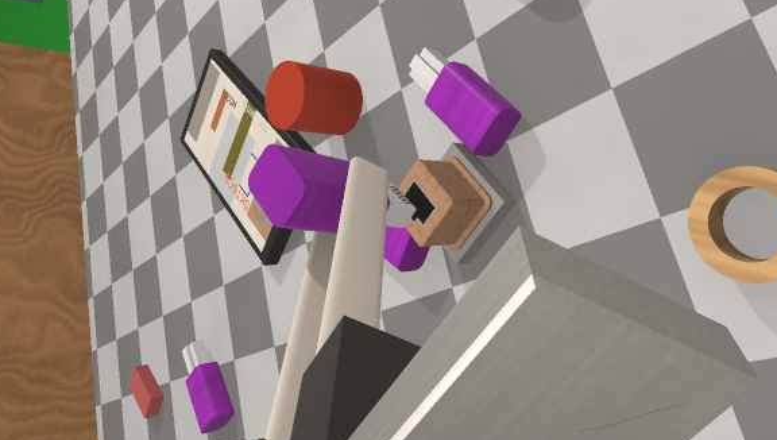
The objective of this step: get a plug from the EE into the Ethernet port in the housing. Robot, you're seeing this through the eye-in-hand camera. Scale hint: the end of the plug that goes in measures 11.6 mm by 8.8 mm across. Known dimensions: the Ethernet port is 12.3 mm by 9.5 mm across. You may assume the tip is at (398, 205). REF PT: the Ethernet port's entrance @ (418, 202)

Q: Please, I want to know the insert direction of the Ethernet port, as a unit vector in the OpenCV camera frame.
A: [0.70, 0.06, 0.71]

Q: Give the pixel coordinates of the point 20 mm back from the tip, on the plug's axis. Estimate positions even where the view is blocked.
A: (349, 196)

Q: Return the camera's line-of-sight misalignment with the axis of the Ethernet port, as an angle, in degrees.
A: 44 degrees

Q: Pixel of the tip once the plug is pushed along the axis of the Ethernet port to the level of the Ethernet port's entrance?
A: (447, 205)

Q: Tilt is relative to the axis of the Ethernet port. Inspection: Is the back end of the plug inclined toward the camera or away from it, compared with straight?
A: The back end is inclined 7° toward the camera.

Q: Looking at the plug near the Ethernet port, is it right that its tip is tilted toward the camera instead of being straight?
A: No

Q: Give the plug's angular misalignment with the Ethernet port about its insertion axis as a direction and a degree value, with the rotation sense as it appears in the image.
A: anticlockwise 5 deg

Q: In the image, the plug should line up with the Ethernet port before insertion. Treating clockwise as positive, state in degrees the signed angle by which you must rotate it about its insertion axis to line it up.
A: +5°

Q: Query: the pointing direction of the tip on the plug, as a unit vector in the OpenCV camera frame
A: [0.61, 0.17, 0.77]

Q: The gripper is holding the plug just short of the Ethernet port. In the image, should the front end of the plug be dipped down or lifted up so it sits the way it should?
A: up

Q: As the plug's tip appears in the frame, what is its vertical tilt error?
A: Tip tilted down

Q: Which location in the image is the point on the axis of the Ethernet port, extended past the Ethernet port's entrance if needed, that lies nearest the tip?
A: (369, 202)

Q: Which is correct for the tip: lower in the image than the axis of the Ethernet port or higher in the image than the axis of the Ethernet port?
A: Lower

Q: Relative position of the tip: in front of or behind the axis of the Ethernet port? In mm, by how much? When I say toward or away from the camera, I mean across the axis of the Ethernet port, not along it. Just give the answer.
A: In front, 12.0 mm

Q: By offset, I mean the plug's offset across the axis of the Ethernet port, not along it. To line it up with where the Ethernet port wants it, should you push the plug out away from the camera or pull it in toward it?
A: Push out

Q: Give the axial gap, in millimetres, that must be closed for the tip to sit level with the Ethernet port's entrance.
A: 20.6 mm

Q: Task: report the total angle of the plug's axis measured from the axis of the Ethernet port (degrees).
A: 9 degrees
